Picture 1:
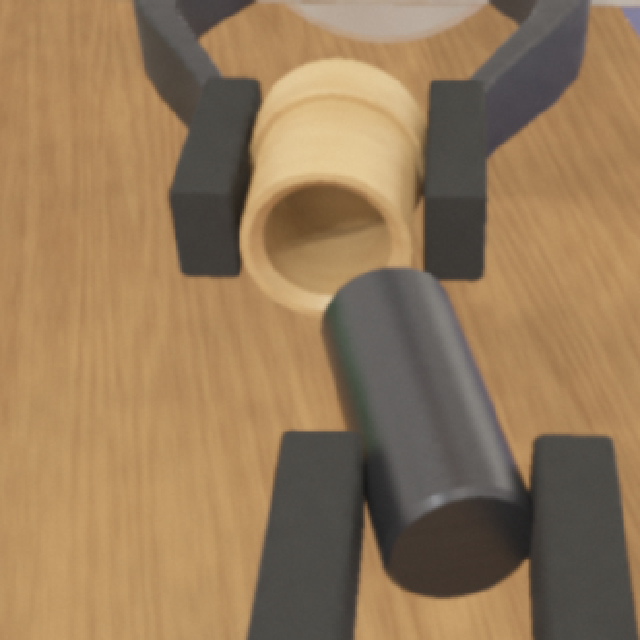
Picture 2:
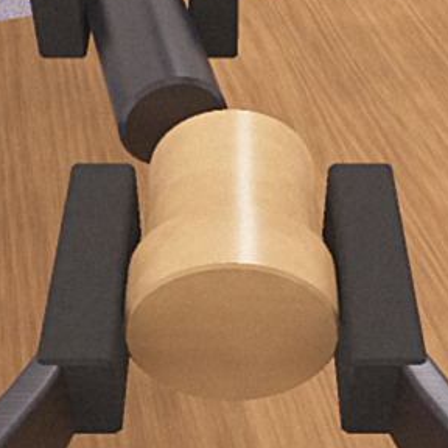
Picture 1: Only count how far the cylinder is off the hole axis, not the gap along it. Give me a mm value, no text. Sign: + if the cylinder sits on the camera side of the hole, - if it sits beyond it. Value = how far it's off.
-0.6
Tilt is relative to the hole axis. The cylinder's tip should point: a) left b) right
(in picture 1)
b
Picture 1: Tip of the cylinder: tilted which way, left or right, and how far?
14° to the left
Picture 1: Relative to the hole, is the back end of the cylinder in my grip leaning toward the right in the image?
Yes
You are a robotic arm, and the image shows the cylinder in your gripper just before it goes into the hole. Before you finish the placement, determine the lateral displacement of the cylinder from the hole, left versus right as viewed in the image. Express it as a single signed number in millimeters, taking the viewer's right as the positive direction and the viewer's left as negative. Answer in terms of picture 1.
+9.2 mm
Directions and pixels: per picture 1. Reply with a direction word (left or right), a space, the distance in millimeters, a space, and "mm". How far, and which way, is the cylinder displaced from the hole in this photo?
right 9.2 mm
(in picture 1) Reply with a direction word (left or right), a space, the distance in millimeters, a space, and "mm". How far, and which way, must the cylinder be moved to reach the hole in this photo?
left 9.2 mm
